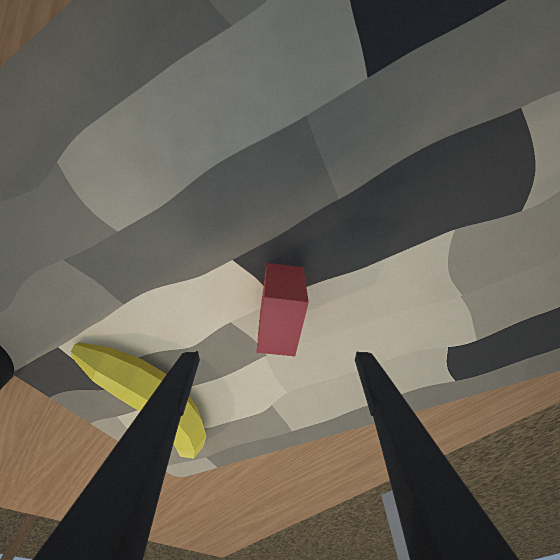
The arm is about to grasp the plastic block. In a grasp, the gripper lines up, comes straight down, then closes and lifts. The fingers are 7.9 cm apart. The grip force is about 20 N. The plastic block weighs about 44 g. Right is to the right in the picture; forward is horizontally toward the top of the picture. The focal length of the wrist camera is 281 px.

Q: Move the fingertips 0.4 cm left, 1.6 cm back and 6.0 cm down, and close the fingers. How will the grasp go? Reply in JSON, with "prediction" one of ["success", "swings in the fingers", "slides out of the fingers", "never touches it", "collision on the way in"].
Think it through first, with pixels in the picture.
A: Open fingertips: (216, 307) and (327, 307)
Their height above the table: 1.3 cm
Way in: clear.
The fingers overlap it by 2.8 cm from their tips.
Width at the pads: 2.7 cm
Once gripped, the pads press on it about 10° from head-on.
Weight: about 44 g
Center of mass: (280, 308), 0.5 cm horizontally from the middle of where it's gripped
The pads can hold that.
Answer: {"prediction": "success"}

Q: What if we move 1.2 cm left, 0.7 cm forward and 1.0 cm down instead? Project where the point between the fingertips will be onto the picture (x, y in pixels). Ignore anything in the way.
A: (253, 330)

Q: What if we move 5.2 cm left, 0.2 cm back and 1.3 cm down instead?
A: (182, 340)

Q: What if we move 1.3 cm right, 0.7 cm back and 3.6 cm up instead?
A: (307, 433)

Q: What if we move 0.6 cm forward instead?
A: (277, 347)
